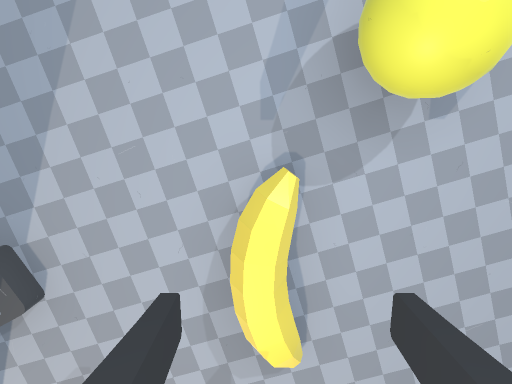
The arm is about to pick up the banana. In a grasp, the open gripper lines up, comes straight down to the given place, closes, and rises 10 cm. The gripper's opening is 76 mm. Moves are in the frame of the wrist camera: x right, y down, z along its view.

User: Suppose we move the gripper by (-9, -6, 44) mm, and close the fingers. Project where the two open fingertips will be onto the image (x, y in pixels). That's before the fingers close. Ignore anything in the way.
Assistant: (184, 265) and (333, 265)

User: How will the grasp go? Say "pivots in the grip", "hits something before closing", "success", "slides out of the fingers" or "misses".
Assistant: misses

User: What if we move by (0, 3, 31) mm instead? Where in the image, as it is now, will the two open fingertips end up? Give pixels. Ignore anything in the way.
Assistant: (197, 293) and (361, 293)

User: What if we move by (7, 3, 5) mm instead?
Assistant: (202, 314) and (402, 314)
